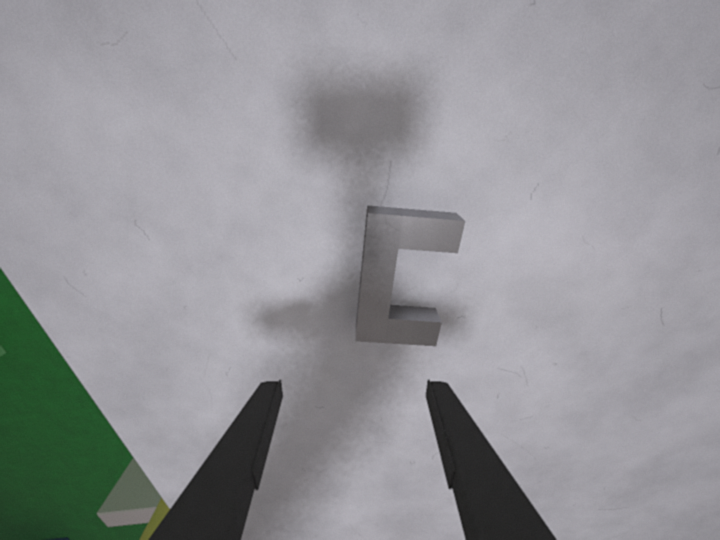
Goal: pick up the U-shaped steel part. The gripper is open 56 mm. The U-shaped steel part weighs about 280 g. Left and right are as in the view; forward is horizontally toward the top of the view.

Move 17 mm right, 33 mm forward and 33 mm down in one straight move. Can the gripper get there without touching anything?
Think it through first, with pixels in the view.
Path of the gripper's tip: [354, 387] to [393, 273]
Height above the table: 72 mm to 39 mm
Nothing is in the way.
Answer: Yes.
